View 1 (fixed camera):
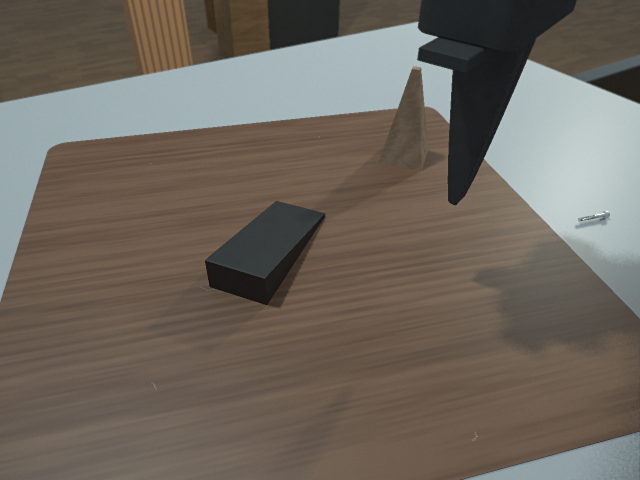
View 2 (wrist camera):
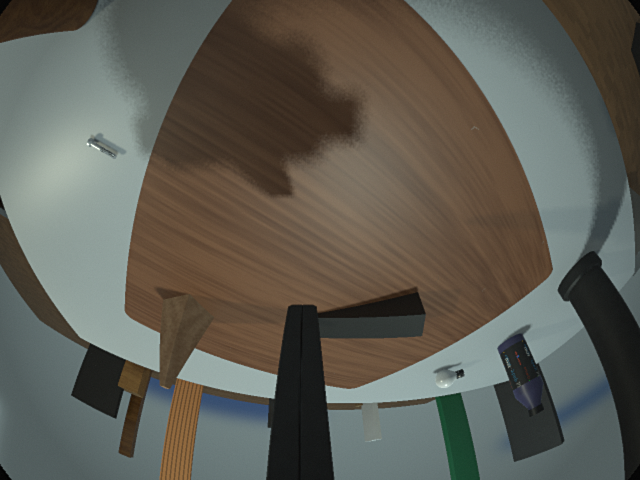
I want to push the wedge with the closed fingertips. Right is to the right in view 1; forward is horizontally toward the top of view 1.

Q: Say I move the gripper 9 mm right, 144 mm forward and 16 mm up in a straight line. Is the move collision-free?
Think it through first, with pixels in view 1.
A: Path of the gripper's tip: [456, 200] to [434, 82]
Height above the table: 61 mm to 76 mm
Nothing is in the way.
Answer: Yes.
